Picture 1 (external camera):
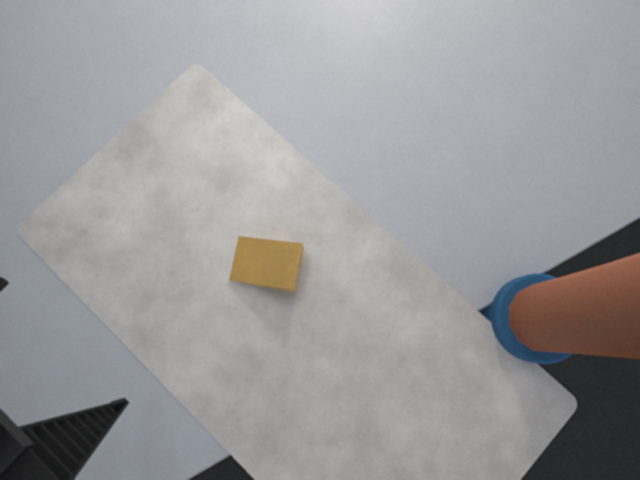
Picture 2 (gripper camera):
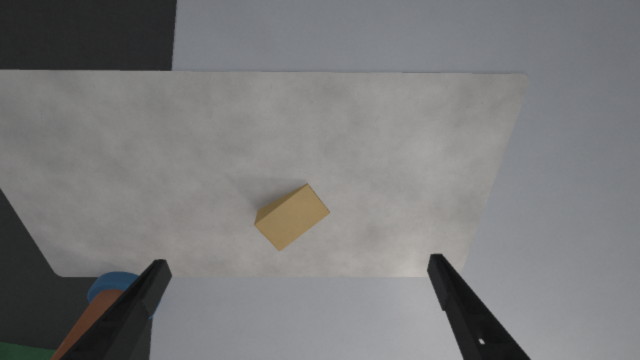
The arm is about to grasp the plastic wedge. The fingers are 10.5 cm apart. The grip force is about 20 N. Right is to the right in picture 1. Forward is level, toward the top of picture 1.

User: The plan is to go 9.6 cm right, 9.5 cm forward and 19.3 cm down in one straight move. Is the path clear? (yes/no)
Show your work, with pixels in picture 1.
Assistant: Path of the gripper's tip: (60, 344) to (258, 249)
Height above the table: 20.5 cm to 1.2 cm
After 21.8 cm, a finger hits the plastic wedge at (292, 285).
Answer: no
